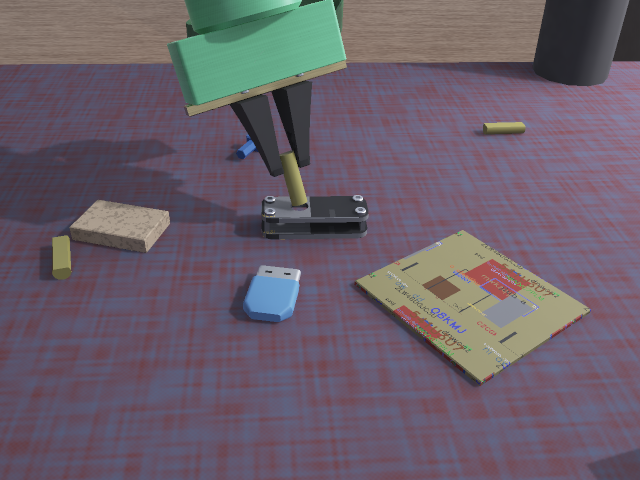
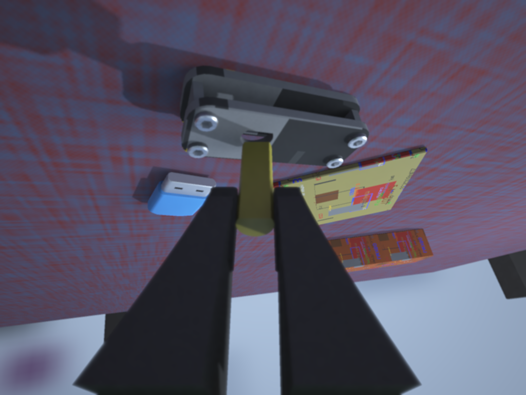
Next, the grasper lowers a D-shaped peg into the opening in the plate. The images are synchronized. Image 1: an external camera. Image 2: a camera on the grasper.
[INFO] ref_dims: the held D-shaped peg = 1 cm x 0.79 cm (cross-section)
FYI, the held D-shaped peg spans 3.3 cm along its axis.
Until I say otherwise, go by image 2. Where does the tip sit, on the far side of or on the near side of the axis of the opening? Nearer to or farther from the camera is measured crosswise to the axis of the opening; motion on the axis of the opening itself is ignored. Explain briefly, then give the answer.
Image 2: tip at (256, 148), opening at (256, 138)
Image 1: tip at (299, 202), opening at (299, 205)
Let g be the gap along the axis, d the offset away from image 2's camera, and s the offset to the right in image 2
s ≈ -0.6 mm
In image 2 it looks 3.4 mm out along the axis: 0.81 g + 0.58 d = 3.4
In image 1 it looks 1.9 mm out along the axis: 0.85 g - 0.47 d + 0.26 s = 1.9
Solving: g = 3.2 mm, d = 1.4 mm
=> far side
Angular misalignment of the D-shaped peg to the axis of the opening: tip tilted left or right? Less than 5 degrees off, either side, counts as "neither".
right
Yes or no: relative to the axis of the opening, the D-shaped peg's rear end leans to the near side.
yes
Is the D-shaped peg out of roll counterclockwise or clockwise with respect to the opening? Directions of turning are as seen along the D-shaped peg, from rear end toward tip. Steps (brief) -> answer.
Across its tip, its midline runs from (242, 148) to (271, 148)
Matched to the opening, that would run from (242, 144) to (270, 153)
So it's rolled about 20° counterclockwise
=> counterclockwise
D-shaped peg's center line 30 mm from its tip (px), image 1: (287, 157)
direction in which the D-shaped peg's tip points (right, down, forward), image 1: [0.25, 0.91, 0.34]
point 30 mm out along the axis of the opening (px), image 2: (271, 220)
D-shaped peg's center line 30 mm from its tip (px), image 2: (255, 216)
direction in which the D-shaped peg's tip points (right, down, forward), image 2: [0.00, -0.74, 0.67]
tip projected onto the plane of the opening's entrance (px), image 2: (255, 141)
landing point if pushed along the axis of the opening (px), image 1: (299, 207)
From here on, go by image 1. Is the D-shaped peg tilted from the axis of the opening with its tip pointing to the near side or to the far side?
near side
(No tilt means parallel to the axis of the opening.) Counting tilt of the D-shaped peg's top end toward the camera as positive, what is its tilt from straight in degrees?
-15°
